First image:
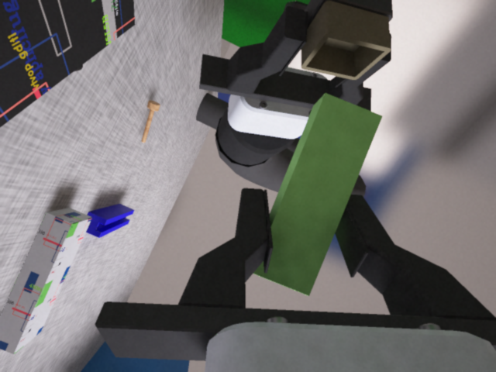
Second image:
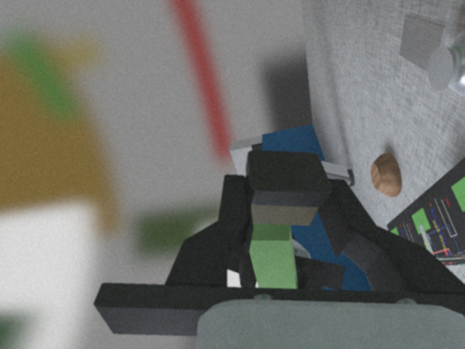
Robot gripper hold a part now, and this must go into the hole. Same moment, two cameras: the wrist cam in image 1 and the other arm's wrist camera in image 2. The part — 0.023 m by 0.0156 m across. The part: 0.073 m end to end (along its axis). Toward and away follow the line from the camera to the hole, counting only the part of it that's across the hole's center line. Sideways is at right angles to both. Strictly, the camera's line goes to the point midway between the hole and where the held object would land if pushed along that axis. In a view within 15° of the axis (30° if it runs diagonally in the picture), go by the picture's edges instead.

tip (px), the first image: (345, 110)
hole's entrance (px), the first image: (343, 59)
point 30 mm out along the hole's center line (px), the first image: (344, 125)
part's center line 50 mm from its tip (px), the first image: (298, 225)
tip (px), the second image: (268, 230)
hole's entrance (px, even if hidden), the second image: (276, 205)
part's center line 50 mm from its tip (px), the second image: (279, 286)
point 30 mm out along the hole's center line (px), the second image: (265, 238)
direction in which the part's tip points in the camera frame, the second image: [-0.23, -0.85, -0.47]
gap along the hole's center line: 24 mm
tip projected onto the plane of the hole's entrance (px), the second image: (277, 202)
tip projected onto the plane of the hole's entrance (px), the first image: (344, 56)
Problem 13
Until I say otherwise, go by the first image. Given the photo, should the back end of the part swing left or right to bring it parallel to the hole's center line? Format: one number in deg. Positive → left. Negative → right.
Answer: -22
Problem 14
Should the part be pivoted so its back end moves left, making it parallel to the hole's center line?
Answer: no
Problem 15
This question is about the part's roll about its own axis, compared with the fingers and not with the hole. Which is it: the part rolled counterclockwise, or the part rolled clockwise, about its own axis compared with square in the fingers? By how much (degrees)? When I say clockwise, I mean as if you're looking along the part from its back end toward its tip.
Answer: counterclockwise, 2 degrees
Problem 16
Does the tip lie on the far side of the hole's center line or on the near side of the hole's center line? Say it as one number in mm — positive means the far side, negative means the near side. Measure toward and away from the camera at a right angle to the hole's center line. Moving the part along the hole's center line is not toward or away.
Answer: -2
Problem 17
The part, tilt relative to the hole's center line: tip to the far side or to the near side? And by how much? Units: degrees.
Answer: near side, 3 degrees
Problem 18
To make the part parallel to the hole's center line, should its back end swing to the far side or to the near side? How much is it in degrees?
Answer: near side, 3 degrees
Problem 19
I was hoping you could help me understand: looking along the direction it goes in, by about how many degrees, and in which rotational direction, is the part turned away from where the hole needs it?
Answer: 11° counterclockwise
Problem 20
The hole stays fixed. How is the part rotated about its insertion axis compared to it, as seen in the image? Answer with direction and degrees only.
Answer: counterclockwise 11 degrees
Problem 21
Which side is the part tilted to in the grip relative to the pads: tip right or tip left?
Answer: right
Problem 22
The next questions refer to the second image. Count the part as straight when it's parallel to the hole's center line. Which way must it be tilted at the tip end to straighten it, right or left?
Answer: right
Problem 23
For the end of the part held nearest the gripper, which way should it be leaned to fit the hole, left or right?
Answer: left
